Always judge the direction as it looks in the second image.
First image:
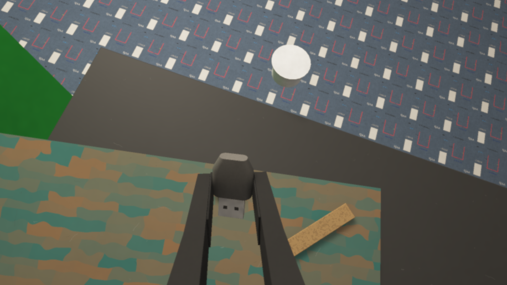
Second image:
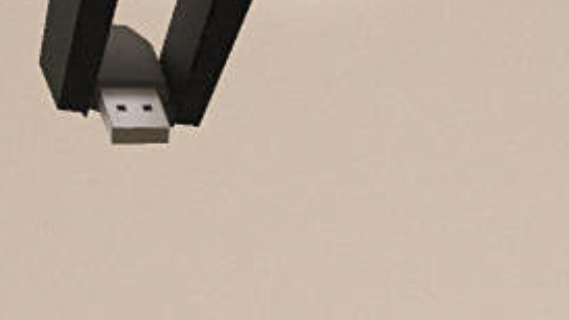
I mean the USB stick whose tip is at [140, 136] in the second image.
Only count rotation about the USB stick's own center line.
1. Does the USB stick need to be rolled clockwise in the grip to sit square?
Yes

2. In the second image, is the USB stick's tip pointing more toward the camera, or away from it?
Toward

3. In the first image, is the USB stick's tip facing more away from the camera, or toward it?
Away

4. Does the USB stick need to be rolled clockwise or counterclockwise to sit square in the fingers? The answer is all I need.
Clockwise
